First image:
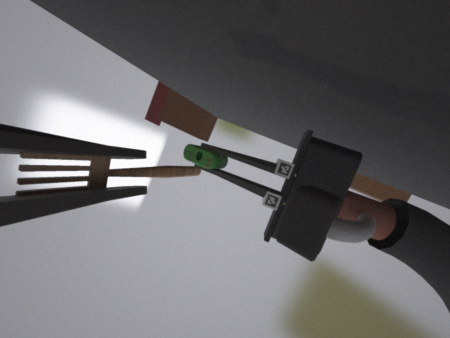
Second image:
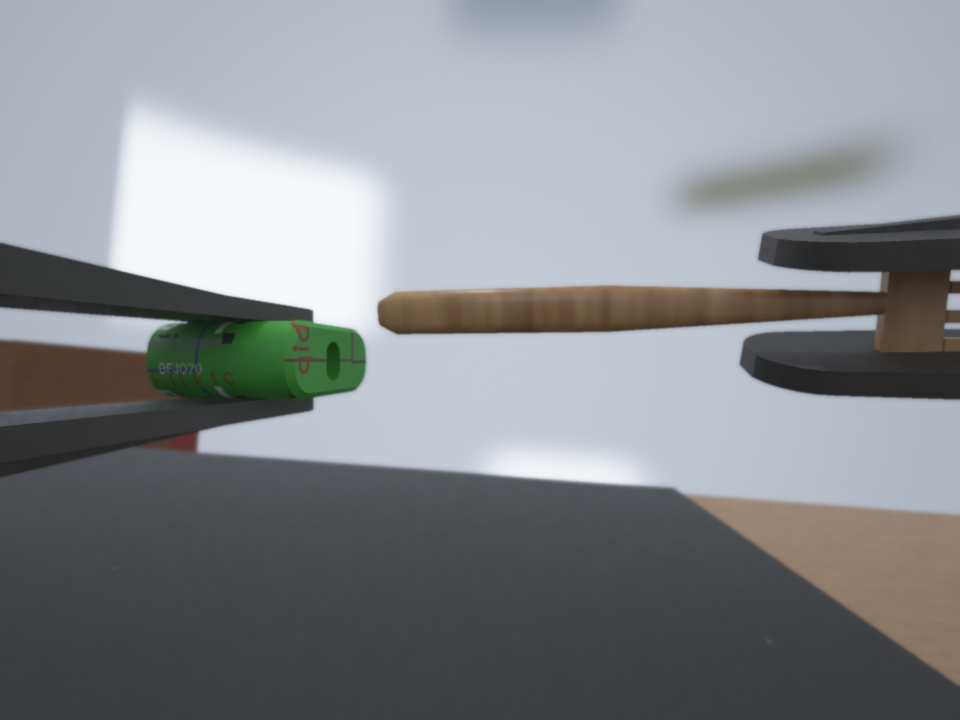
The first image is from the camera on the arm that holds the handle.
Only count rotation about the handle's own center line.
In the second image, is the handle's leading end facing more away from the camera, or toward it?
Away

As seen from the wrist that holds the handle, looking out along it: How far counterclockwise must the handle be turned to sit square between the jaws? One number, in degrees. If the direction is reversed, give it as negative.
14

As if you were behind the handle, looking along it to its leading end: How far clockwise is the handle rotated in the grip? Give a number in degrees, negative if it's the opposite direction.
14
